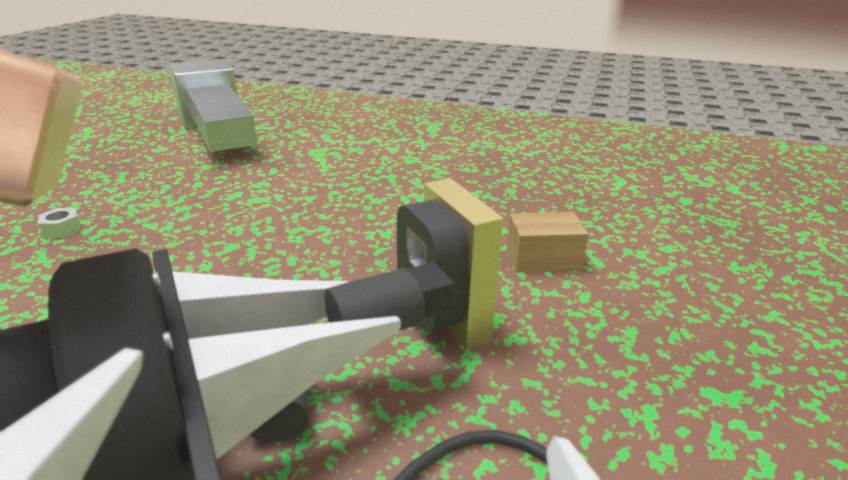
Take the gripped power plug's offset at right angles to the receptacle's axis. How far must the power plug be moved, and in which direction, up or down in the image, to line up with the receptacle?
16.5 mm up

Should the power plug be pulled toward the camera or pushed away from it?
pushed

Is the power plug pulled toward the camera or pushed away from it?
pulled
